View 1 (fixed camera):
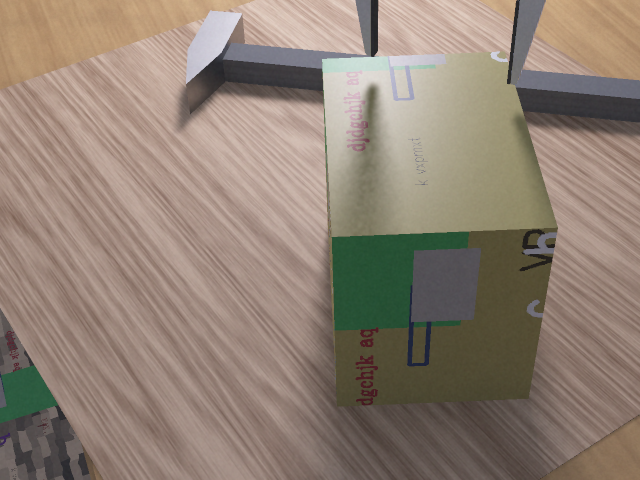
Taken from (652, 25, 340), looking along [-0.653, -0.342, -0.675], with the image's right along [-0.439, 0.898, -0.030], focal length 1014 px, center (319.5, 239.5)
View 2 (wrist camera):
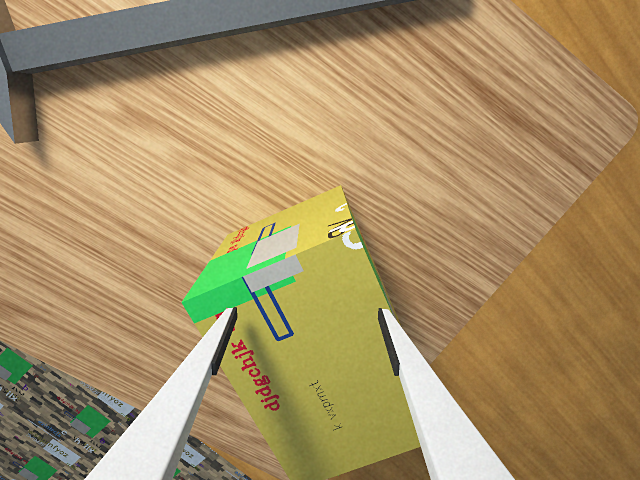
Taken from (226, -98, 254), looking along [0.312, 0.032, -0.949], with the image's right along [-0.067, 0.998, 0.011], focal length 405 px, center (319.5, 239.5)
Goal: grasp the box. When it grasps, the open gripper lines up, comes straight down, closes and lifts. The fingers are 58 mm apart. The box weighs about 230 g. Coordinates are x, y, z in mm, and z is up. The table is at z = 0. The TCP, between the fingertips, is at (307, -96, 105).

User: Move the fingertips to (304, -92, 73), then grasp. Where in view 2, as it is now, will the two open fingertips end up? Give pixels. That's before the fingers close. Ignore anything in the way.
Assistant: (256, 276) and (375, 277)

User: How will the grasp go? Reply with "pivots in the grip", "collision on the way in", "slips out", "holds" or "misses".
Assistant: collision on the way in

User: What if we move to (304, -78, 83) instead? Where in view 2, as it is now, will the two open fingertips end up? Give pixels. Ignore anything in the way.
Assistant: (283, 285) and (408, 286)

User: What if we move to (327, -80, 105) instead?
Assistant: (273, 356) and (408, 356)

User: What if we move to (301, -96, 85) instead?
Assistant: (245, 279) and (372, 280)

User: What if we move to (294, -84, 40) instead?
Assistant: (279, 237) and (384, 238)

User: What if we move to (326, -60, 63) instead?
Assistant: (318, 310) and (428, 311)

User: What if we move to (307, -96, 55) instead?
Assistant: (254, 267) and (364, 268)

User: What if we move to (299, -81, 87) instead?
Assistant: (276, 278) and (405, 279)

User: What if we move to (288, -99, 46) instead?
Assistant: (250, 226) and (359, 228)
